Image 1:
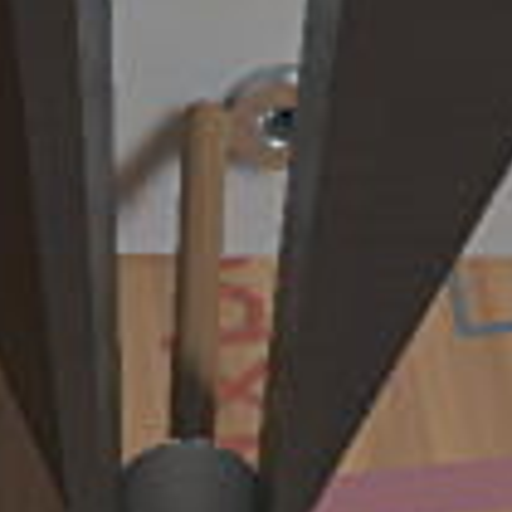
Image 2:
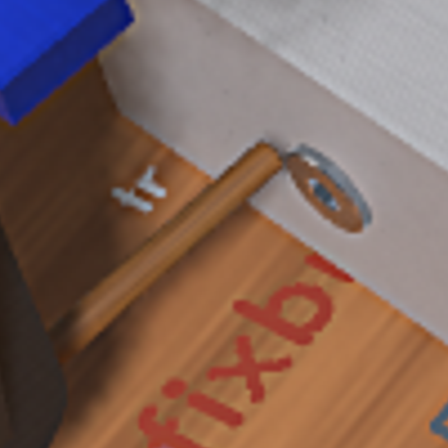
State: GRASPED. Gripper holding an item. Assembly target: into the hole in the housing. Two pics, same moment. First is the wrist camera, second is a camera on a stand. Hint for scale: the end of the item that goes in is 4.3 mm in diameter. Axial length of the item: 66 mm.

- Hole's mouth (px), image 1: (284, 126)
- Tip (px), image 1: (206, 111)
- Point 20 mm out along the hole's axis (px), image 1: (281, 298)
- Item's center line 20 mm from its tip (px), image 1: (198, 285)
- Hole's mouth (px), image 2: (322, 194)
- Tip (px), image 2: (272, 152)
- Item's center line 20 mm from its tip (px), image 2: (147, 264)
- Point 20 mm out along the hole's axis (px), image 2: (198, 307)
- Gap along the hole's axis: 0 mm
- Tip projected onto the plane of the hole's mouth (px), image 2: (273, 151)
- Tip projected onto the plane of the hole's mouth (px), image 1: (206, 110)
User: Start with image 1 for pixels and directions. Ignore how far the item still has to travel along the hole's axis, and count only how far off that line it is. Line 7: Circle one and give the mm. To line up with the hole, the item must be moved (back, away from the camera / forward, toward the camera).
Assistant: Back, away from the camera, 2 mm
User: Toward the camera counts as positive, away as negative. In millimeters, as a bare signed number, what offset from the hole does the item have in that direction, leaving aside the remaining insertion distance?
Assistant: 2
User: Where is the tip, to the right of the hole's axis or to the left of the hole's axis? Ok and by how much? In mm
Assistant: 8 mm left
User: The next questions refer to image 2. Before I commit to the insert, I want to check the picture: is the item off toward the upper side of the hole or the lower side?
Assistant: It's off toward the upper side in the picture.
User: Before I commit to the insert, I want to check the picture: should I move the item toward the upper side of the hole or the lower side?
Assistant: Move it toward the lower side in the picture.
